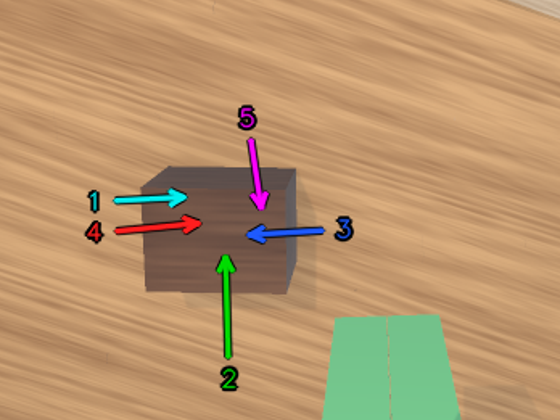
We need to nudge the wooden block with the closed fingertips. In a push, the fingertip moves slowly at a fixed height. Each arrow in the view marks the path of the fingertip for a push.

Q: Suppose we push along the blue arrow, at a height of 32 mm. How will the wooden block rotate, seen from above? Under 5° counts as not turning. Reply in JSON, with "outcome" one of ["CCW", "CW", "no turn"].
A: {"outcome": "no turn"}
